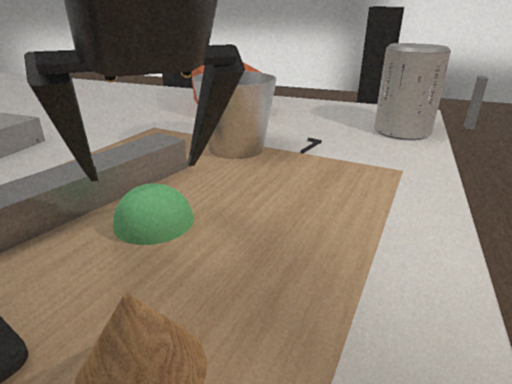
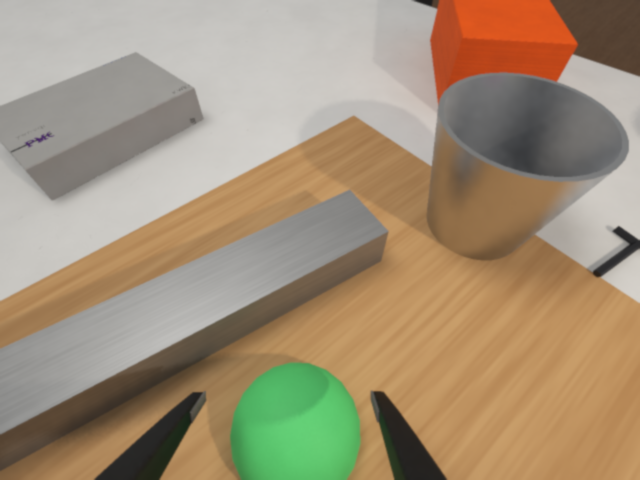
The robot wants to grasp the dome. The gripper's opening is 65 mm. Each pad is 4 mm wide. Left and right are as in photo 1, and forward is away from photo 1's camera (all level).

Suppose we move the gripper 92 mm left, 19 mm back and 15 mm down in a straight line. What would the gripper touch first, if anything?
The solid steel bar
